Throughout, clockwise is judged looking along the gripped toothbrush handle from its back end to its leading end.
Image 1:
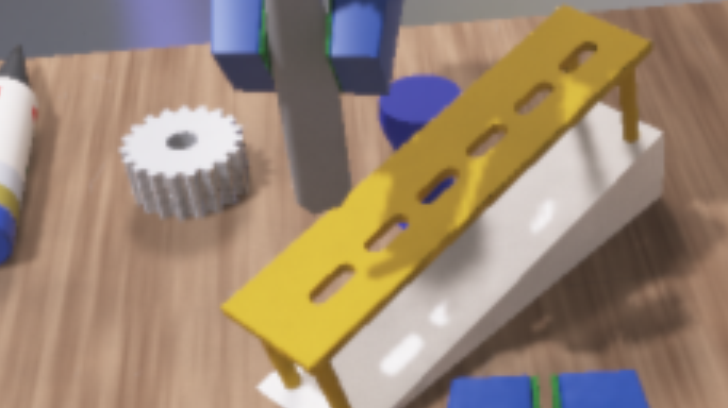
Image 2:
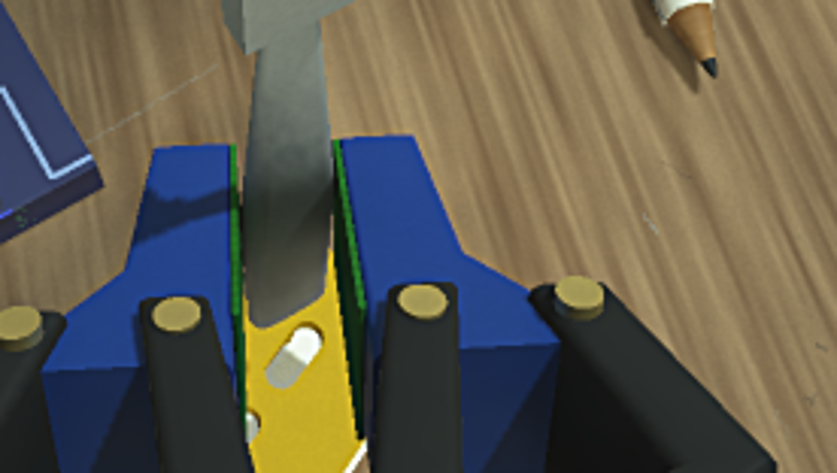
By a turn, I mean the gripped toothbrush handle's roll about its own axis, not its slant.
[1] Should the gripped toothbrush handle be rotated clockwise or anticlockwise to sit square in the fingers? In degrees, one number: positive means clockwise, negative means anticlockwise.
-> 27.1
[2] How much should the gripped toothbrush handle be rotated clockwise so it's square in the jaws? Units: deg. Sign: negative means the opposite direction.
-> 27.1
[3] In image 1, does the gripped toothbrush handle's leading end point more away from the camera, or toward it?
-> away
